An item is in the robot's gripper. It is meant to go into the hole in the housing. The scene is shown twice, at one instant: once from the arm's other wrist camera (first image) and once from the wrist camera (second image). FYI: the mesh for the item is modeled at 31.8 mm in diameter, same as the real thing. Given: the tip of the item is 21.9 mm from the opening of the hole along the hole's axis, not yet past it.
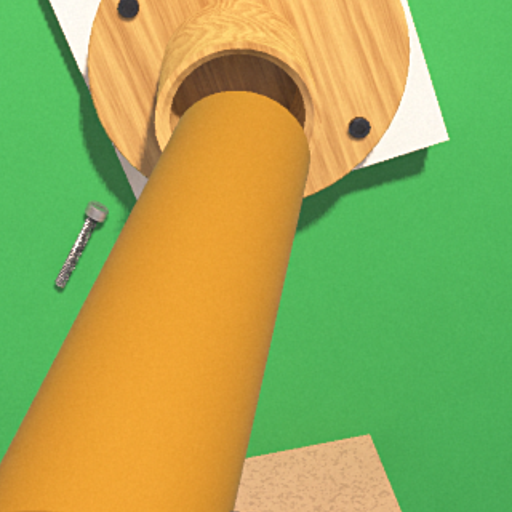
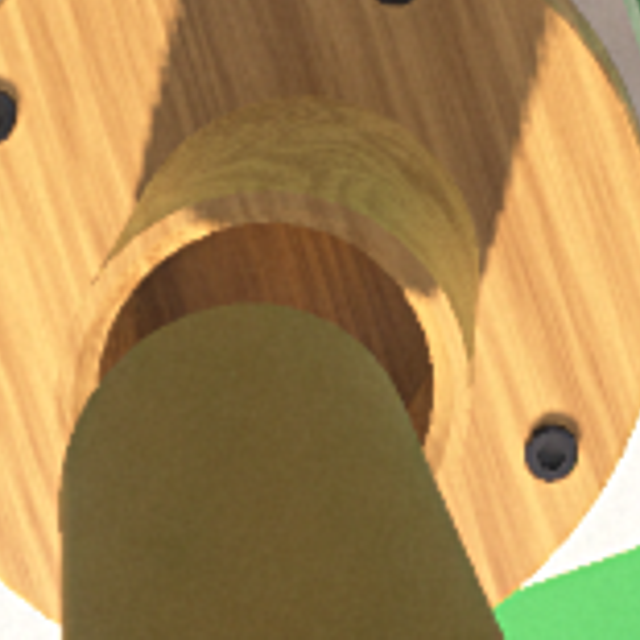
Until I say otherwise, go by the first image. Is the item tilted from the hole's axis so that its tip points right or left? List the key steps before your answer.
Tip at (239, 155)
50 mm back along its center line: (197, 269)
If it were straight, that would be at (246, 261)
The difference has a component of 50.0 px left
At about 5.47 px/mm, that's 50.0 / 5.47 = 9.1 mm
Its tail end leans asin(9.1 / 50) = 10° that way, so its tip points right
Final answer: right

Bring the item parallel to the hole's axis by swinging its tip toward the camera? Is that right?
no
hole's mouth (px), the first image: (237, 121)
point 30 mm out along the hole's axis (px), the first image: (240, 170)
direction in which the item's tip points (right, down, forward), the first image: [0.30, -0.45, 0.84]
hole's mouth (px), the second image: (263, 399)
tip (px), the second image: (239, 483)
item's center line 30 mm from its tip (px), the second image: (266, 609)
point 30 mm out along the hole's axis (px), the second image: (226, 519)
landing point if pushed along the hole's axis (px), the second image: (265, 399)
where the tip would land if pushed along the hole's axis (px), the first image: (236, 121)
